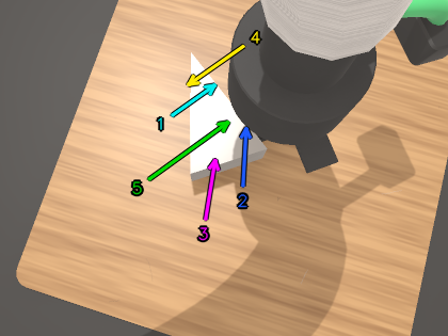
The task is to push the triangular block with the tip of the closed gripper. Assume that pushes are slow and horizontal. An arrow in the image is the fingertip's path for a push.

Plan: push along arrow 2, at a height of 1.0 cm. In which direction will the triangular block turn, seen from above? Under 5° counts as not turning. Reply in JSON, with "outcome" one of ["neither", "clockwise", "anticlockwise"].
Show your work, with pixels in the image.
The push goes from (243, 185) to (246, 128).
In the image, it goes mostly up.
The center of mass is at (215, 129).
The push's line passes right of the center of mass.
Pushing up, right of the center of mass, turns it counterclockwise.
Answer: {"outcome": "anticlockwise"}
